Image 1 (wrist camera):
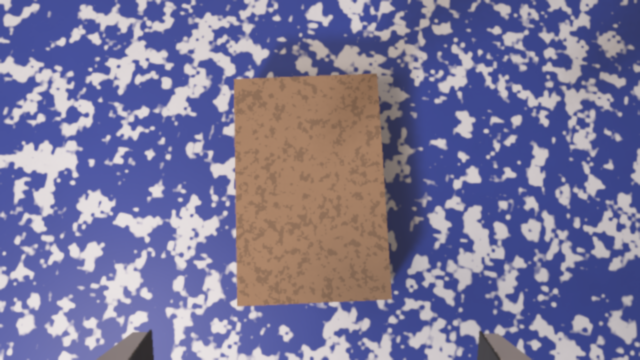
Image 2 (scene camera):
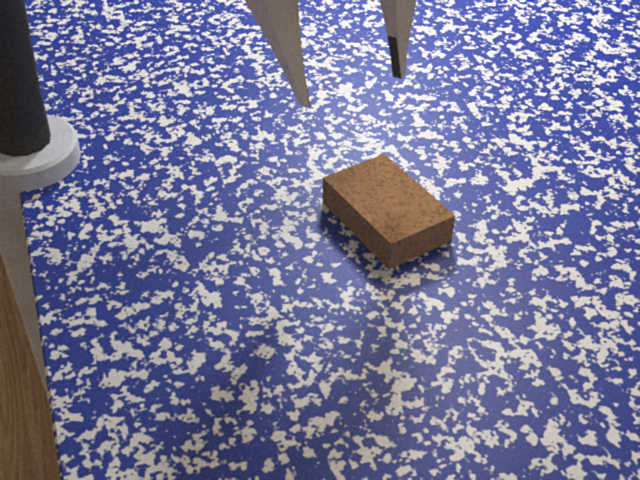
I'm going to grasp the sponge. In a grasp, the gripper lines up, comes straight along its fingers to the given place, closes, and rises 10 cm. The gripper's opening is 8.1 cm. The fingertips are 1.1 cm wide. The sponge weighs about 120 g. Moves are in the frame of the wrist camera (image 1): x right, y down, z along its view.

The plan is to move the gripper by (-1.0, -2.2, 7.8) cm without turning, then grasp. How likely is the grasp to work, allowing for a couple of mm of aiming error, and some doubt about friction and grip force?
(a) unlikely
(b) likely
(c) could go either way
c

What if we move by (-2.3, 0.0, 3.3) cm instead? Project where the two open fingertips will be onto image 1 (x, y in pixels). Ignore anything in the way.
(118, 312) and (370, 314)

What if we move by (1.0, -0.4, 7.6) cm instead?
(243, 275) and (440, 276)

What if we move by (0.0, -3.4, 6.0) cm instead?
(209, 203) and (424, 205)
